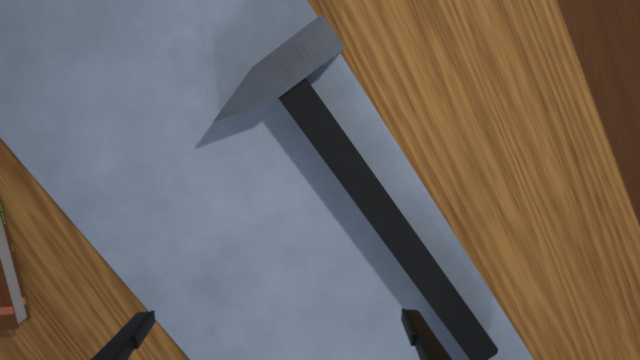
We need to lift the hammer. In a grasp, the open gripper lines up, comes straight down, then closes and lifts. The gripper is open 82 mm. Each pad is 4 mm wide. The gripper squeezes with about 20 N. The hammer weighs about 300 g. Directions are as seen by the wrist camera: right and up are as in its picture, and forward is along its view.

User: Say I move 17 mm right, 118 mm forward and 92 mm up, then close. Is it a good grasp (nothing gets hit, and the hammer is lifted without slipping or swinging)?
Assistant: No

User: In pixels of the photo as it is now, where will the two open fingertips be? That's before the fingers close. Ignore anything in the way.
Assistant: (258, 103) and (391, 104)

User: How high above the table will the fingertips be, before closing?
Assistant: 4 mm
